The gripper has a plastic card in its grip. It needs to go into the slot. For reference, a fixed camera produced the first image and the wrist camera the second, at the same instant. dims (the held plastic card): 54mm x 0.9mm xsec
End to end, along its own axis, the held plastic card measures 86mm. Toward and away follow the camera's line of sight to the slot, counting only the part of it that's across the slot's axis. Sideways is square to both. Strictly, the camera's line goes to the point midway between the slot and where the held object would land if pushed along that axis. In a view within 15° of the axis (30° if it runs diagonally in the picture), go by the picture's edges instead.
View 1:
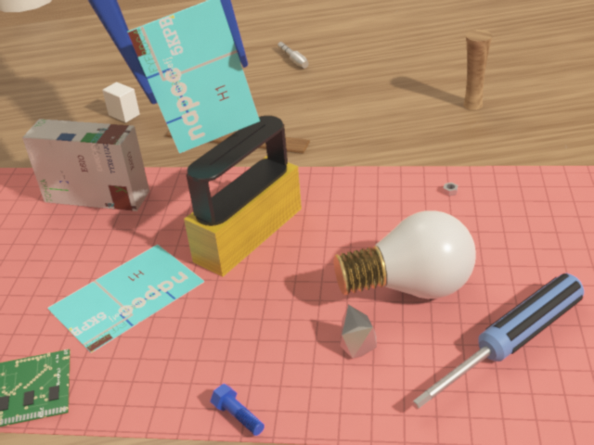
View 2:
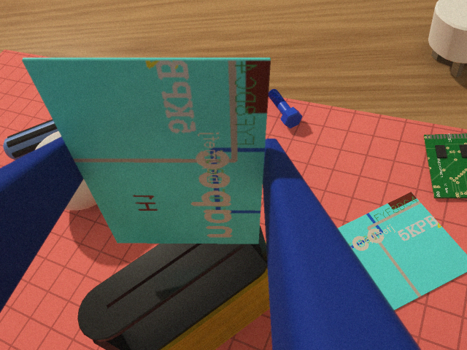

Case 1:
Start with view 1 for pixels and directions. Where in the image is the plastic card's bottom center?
(219, 137)
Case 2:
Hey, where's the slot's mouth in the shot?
(238, 144)
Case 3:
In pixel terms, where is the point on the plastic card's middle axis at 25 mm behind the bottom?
(207, 104)
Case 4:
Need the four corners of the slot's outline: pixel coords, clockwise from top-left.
(210, 163), (263, 125), (265, 125), (211, 164)
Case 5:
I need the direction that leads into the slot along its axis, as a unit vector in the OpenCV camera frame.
[0.07, 0.77, 0.63]
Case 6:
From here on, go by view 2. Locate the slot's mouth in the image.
(166, 266)
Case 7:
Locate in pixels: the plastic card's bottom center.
(187, 242)
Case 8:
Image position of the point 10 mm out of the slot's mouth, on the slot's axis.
(158, 255)
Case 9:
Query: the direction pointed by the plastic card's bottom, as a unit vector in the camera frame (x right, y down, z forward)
[0.01, 0.59, 0.81]
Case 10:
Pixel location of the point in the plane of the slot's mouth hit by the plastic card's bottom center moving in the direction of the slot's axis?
(195, 255)
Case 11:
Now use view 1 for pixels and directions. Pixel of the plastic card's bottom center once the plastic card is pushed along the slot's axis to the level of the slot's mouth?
(222, 151)
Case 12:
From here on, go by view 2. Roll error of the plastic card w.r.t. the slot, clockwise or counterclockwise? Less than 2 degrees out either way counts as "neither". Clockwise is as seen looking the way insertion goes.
clockwise
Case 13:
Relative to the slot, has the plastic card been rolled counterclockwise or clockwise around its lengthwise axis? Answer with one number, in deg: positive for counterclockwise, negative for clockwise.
-34.4
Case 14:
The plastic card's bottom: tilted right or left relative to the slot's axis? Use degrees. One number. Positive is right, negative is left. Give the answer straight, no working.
-8.4
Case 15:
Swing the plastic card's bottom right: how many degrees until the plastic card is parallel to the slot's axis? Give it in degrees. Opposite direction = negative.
+8.4
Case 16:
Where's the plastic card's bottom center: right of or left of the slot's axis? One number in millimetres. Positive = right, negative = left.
+11.9
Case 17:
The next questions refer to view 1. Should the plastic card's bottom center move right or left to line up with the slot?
right
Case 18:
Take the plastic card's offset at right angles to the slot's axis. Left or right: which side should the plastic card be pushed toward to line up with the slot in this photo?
right
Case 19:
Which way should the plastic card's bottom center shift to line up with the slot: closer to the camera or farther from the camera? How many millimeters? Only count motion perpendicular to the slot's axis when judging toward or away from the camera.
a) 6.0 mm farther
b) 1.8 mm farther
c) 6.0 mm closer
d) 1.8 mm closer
a
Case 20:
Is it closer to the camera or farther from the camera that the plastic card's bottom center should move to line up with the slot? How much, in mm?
6.0 mm farther
